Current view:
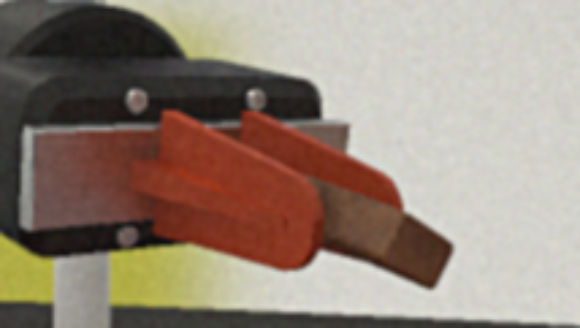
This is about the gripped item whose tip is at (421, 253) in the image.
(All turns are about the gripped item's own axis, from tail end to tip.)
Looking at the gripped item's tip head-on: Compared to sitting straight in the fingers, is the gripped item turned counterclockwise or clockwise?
clockwise
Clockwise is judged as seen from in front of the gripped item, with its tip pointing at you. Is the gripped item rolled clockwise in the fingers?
yes
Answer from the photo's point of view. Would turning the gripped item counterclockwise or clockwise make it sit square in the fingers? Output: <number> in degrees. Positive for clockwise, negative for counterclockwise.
-27
